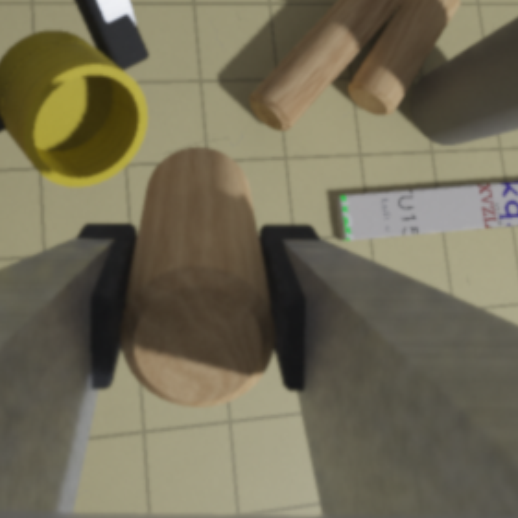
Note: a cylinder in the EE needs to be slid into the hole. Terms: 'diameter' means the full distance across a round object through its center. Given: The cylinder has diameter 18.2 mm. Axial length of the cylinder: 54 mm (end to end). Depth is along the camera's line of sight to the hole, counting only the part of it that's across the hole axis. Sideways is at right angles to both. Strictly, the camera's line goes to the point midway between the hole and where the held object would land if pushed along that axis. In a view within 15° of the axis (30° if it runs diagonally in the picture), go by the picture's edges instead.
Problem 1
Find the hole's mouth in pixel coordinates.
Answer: (88, 127)
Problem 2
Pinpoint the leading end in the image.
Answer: (198, 194)
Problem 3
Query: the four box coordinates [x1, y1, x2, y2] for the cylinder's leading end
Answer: [156, 154, 240, 233]
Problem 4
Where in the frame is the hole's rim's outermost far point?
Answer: (121, 159)
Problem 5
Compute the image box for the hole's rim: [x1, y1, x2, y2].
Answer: [34, 74, 138, 177]
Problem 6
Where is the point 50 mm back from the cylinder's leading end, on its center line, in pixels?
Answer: (197, 328)
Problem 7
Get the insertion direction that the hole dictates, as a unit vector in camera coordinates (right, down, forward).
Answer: [-0.45, -0.37, 0.81]
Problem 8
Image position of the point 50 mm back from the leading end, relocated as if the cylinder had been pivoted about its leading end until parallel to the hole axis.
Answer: (380, 363)
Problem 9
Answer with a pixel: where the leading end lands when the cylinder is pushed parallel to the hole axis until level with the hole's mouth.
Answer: (129, 130)
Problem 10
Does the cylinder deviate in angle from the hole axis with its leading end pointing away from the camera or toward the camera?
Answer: Away
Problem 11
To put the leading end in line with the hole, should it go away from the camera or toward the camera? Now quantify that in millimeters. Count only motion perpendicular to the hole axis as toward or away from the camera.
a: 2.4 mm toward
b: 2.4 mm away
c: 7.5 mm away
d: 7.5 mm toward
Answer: d
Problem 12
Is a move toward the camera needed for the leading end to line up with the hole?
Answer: Yes
